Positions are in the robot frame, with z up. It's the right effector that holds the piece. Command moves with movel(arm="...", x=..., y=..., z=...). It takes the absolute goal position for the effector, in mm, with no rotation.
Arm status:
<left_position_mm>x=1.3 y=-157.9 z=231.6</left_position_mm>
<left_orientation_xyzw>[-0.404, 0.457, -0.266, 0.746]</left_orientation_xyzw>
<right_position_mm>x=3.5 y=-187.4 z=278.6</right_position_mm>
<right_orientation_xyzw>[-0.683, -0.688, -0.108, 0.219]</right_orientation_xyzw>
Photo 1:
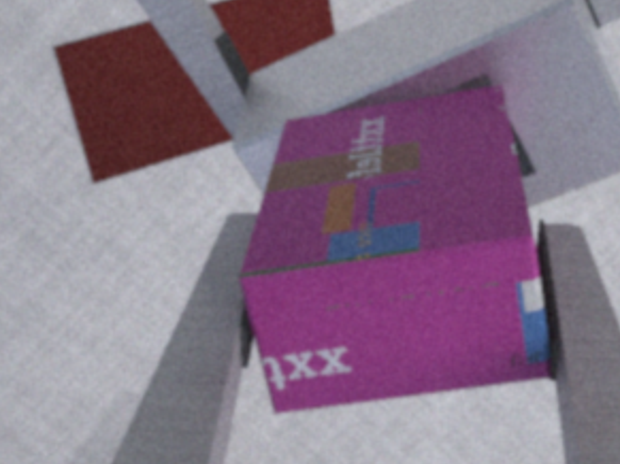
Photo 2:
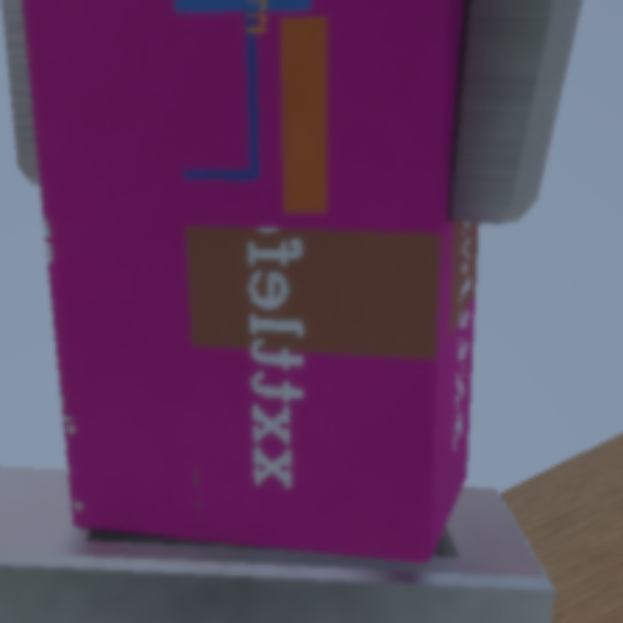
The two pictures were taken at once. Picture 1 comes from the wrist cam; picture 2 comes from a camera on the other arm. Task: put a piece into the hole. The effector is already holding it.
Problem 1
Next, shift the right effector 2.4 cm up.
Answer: movel(arm="right", x=3.5, y=-187.4, z=302.6)
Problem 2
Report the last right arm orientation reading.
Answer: [-0.683, -0.688, -0.108, 0.219]
